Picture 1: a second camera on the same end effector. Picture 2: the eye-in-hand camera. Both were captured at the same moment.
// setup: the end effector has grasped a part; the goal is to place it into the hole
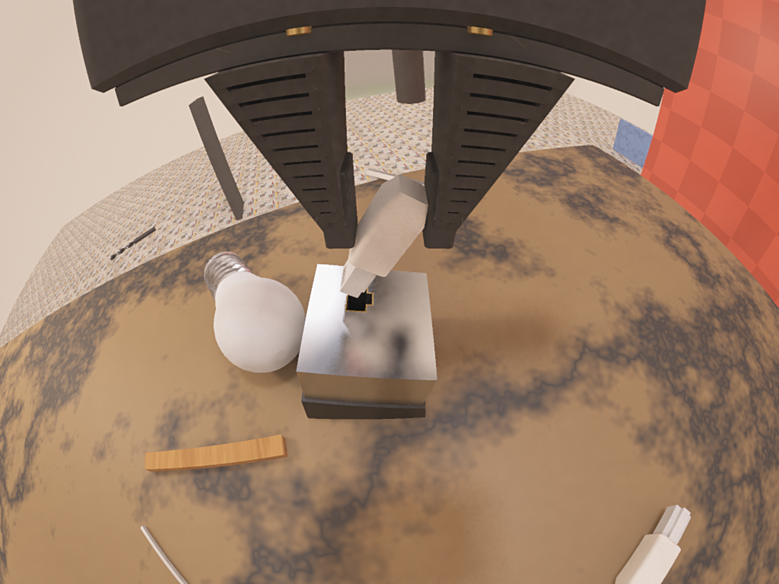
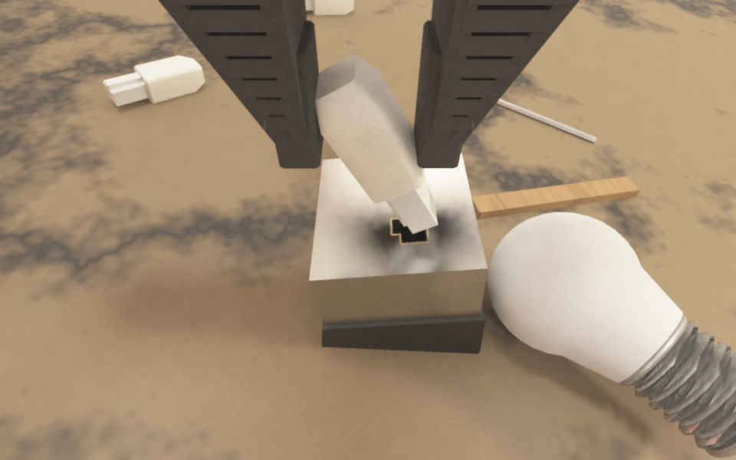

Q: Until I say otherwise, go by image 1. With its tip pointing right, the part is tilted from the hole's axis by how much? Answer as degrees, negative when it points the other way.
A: -22
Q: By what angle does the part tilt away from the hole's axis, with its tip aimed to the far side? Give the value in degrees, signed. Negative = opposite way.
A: 1
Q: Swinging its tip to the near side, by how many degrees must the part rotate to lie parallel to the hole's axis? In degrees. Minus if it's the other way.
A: 1
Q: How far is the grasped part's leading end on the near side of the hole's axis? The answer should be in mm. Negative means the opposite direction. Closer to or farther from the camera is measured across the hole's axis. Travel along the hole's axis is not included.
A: -1.7
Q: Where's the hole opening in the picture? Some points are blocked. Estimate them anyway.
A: (356, 297)
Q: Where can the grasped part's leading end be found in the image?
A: (349, 282)
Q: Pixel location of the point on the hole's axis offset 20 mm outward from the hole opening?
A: (359, 257)
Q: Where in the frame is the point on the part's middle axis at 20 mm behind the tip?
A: (375, 244)
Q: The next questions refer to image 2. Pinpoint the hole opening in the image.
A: (412, 225)
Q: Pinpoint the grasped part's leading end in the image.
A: (423, 212)
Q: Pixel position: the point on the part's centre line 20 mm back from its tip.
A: (388, 158)
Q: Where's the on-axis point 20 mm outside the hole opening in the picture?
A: (409, 168)
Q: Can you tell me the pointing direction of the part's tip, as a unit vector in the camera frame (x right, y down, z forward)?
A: [0.48, 0.58, 0.66]
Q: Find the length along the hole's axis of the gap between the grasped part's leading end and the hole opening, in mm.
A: 6.2
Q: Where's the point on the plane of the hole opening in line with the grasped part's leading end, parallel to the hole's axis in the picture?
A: (424, 228)
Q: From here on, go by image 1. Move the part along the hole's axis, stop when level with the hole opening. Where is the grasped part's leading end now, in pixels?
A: (349, 294)
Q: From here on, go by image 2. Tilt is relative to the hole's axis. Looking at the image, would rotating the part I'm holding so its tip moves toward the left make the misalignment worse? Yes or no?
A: No
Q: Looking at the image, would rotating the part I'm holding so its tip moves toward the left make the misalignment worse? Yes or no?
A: No
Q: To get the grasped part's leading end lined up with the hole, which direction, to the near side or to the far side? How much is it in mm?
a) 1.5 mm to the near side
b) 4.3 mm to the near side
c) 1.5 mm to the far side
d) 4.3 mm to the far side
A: c
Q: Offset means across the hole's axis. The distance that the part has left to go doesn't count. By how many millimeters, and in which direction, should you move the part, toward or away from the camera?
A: 1.5 mm away from the camera
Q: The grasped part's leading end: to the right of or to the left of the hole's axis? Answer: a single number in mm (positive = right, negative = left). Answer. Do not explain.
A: 2.9
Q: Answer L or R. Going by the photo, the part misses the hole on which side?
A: R
